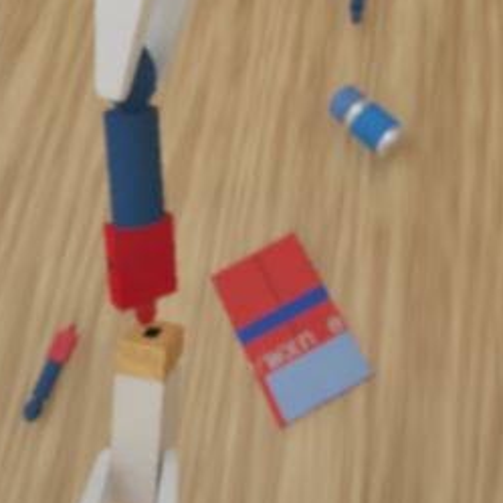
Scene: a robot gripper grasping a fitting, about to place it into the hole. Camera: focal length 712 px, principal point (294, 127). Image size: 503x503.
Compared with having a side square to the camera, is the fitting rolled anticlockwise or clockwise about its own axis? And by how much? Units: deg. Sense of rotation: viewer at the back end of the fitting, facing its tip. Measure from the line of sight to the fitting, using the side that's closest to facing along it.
Hard to tell from this view: somewhere between 3 degrees clockwise and 40 degrees anticlockwise. A closer look or another angle would help.
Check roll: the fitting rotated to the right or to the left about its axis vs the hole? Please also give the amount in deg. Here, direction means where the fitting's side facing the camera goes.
Hard to tell from this view: somewhere between 64 degrees left and 21 degrees left. A closer look or another angle would help.
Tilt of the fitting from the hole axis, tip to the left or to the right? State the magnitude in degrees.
7 degrees right
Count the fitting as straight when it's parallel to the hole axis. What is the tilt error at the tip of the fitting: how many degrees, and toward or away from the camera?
3° away from the camera
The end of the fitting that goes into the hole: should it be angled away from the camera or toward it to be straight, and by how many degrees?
Toward the camera, 3°
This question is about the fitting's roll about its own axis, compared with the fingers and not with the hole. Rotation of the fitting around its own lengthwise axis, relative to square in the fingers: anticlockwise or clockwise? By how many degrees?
Unclear from this view: somewhere between 50 degrees clockwise and 7 degrees clockwise. A closer look or another angle would help.
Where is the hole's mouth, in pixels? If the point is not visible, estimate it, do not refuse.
(152, 332)
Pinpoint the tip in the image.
(146, 323)
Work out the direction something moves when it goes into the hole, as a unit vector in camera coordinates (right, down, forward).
[-0.10, 0.97, 0.20]
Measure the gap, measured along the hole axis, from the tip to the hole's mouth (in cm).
0.23
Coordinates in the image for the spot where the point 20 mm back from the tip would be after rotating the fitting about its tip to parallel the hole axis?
(153, 215)
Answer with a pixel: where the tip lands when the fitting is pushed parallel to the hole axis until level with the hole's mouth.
(145, 334)
